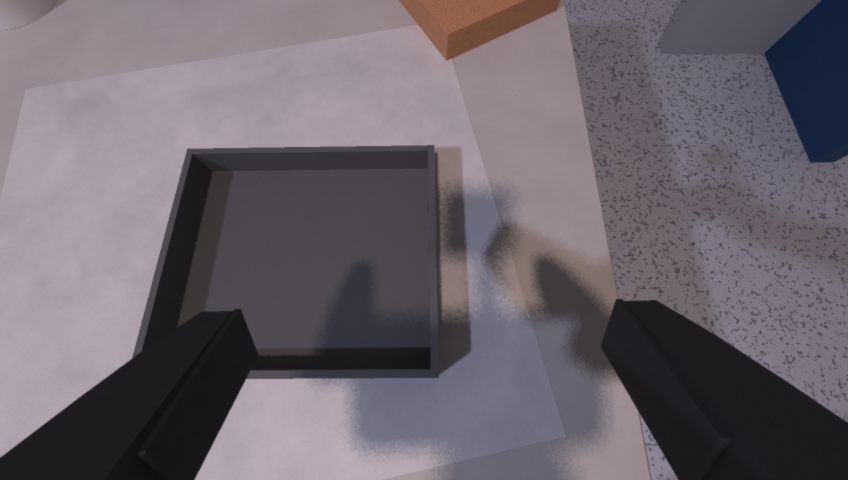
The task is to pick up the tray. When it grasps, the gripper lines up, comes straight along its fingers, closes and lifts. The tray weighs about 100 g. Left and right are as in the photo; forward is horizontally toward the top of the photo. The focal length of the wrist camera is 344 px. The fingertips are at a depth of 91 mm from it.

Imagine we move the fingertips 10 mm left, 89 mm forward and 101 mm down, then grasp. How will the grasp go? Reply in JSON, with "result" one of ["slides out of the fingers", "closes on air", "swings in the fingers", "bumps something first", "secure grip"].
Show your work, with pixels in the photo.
Open fingertips: [337, 199] and [487, 195]
Their height above the table: 15 mm
Way in: clear.
The fingers overlap it by 22 mm from their tips.
Width at the pads: 4 mm
Once gripped, the pads press on it head-on.
Weight: about 100 g
Center of mass: [307, 258]
The pads can hold that.
Answer: {"result": "secure grip"}
